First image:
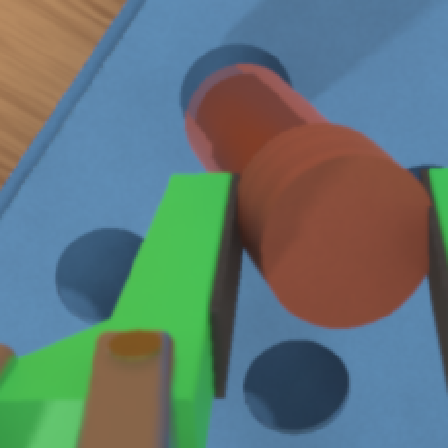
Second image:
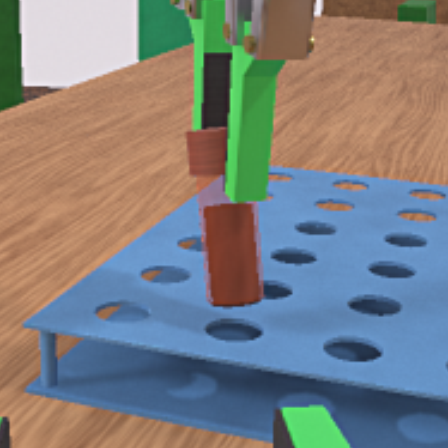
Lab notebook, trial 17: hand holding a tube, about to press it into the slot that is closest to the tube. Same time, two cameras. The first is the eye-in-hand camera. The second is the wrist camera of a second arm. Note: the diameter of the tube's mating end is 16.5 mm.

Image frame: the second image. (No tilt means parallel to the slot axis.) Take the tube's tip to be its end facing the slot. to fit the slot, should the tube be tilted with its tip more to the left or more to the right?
left
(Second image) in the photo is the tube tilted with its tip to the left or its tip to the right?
right
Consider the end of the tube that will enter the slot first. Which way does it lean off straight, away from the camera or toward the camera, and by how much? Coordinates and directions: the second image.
Toward the camera, 9.6°
